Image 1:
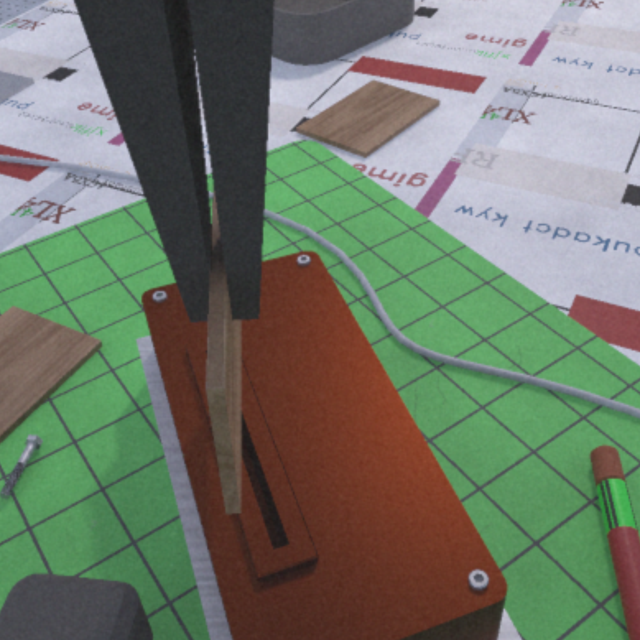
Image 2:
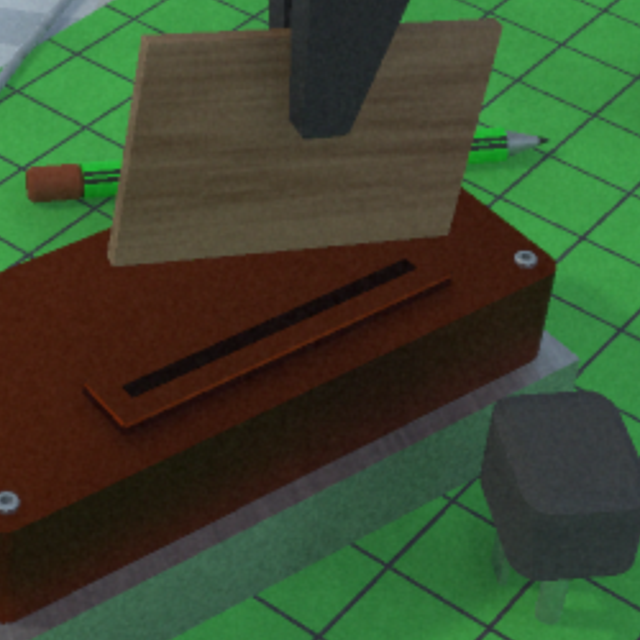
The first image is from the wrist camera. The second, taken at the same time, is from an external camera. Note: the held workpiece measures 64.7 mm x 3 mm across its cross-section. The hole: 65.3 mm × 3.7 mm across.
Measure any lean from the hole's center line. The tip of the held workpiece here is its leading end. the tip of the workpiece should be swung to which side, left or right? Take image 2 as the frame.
right
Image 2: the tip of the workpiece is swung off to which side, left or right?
left
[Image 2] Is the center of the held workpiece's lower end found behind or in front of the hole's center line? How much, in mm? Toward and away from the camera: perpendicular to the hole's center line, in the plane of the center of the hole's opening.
Behind, 0.1 mm
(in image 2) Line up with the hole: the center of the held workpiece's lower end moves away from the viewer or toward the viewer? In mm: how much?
Toward, 0.1 mm
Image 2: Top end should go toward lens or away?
toward
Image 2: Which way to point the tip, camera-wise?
Away from the camera.
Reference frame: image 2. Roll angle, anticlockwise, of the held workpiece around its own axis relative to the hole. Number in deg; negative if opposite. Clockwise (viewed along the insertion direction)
-15
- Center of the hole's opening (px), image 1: (242, 436)
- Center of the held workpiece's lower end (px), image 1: (234, 384)
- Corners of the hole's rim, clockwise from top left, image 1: (205, 350), (218, 347), (289, 544), (273, 549)
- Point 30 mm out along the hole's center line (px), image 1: (227, 348)
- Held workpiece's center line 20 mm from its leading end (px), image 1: (227, 328)
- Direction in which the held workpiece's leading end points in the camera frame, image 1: [-0.02, 0.68, 0.73]
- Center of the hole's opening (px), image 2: (275, 324)
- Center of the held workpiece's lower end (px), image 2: (282, 246)
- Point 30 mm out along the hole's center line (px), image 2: (288, 194)
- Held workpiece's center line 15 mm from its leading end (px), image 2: (297, 174)
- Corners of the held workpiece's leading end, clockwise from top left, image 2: (107, 257), (440, 226), (447, 236), (112, 267)
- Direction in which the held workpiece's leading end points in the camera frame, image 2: [-0.15, 0.83, 0.53]
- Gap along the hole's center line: 18.3 mm
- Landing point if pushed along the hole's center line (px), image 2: (274, 324)
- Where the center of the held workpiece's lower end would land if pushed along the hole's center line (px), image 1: (243, 435)
